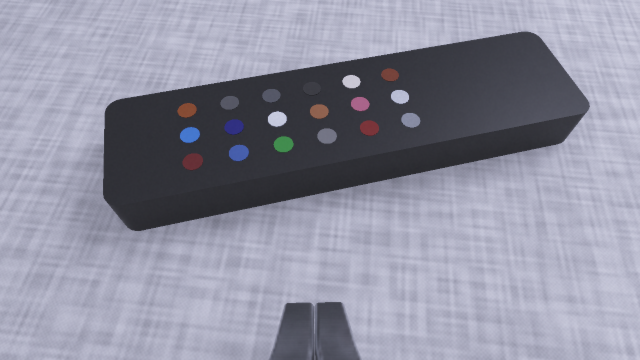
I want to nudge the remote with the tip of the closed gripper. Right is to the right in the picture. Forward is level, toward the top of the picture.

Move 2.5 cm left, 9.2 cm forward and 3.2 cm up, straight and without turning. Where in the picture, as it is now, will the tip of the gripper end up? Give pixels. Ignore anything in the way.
[241, 19]

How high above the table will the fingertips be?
4.7 cm

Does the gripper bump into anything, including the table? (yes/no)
no

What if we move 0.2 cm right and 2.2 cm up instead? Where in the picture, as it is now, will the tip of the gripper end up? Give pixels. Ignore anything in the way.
[322, 291]
